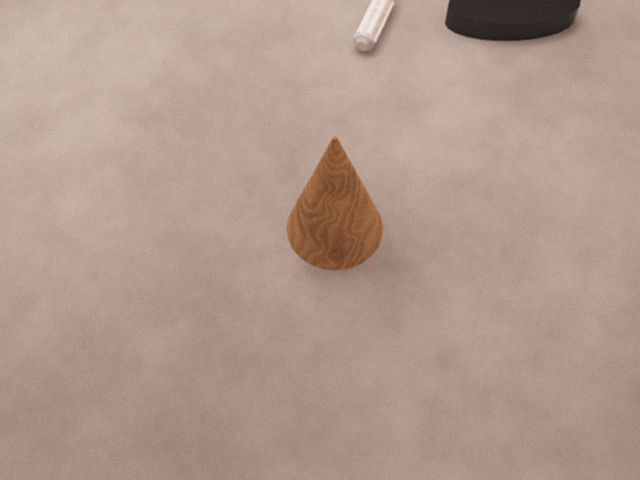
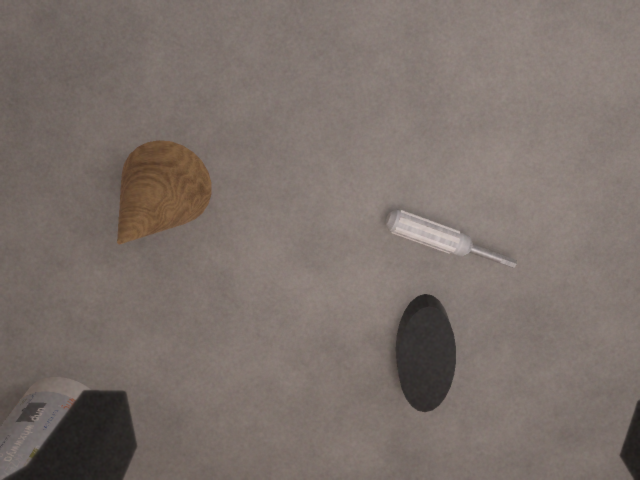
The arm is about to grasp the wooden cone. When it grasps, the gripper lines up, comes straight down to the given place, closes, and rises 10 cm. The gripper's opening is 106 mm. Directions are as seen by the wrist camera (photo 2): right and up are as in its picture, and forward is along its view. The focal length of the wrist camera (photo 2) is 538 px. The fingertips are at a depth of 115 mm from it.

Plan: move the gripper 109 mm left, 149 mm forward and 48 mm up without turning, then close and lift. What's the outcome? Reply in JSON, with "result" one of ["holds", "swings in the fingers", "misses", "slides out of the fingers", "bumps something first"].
{"result": "holds"}

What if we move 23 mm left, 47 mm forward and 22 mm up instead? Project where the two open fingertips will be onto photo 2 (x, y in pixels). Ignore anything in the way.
(108, 296) and (460, 300)

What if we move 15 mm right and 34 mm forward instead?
(228, 379) and (612, 385)
